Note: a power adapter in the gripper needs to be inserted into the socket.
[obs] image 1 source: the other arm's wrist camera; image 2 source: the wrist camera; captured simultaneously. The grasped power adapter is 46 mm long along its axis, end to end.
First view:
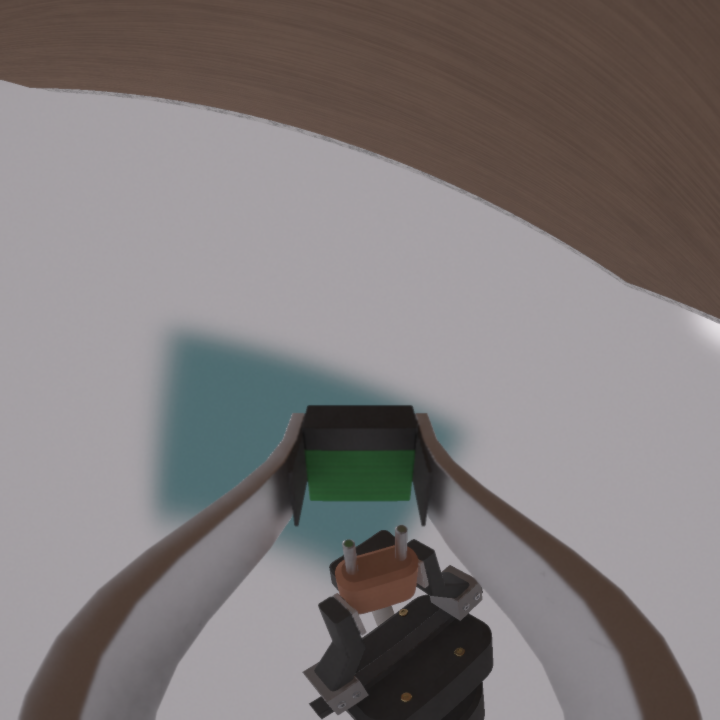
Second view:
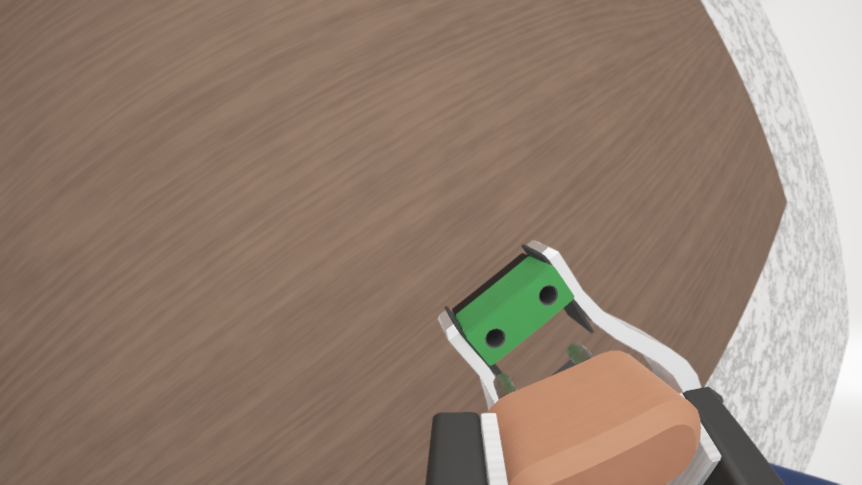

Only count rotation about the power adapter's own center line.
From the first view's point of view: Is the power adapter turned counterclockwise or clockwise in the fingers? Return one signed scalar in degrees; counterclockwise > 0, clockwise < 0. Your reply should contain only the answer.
-21.6
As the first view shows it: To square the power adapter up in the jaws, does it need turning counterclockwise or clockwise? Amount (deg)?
Counterclockwise, 21.6°
